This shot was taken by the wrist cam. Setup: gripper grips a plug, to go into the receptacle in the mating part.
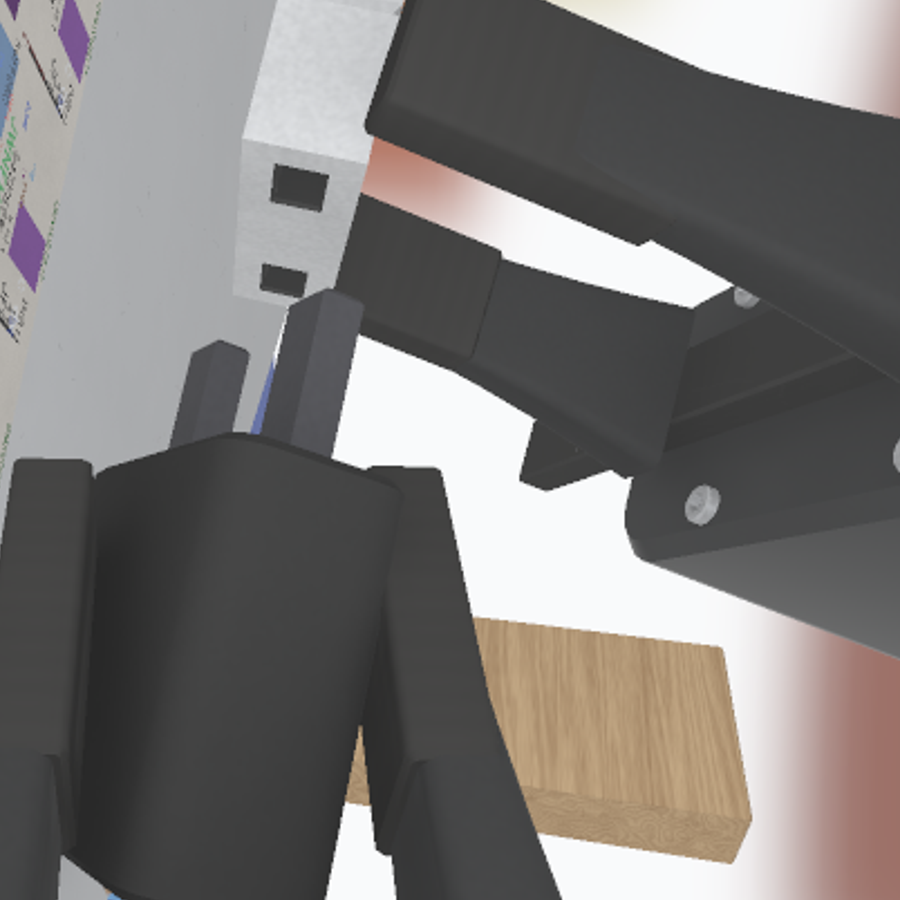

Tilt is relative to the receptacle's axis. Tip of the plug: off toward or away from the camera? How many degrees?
Toward, 3°

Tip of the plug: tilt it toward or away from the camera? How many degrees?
Away, 3°

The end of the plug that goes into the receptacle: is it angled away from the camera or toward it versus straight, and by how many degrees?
Toward the camera, 3°

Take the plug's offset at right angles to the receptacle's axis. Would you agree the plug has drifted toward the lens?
Yes

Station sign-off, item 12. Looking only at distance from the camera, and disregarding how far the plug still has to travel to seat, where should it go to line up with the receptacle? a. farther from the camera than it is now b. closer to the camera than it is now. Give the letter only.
a

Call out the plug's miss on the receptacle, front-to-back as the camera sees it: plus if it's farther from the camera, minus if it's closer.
-9.1 mm

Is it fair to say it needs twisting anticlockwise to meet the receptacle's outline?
Yes

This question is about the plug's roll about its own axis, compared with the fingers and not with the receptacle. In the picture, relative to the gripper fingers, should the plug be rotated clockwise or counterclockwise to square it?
It should be rotated counterclockwise.
